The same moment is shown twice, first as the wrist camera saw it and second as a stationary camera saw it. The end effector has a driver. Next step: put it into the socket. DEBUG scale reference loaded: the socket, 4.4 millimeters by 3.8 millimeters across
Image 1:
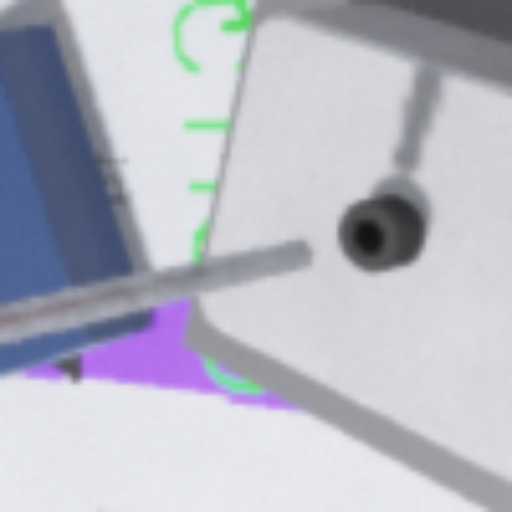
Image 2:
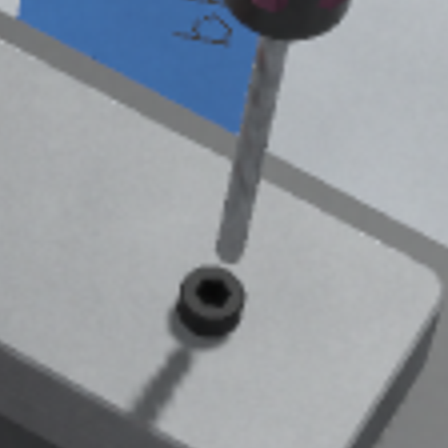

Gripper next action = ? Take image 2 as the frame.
Shift the driver 1.0 mm to the left. Then guide it straight in.
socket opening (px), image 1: (367, 237)
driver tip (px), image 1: (302, 253)
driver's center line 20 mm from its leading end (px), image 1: (177, 282)
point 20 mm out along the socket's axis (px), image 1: (249, 264)
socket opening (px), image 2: (212, 292)
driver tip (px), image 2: (229, 253)
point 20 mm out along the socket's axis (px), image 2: (229, 215)
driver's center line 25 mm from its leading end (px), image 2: (250, 153)
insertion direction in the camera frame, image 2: [0.04, 0.60, 0.80]
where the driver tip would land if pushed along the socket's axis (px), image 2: (221, 291)
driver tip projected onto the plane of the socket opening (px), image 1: (360, 239)
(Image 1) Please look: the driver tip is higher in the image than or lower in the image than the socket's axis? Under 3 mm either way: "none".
none
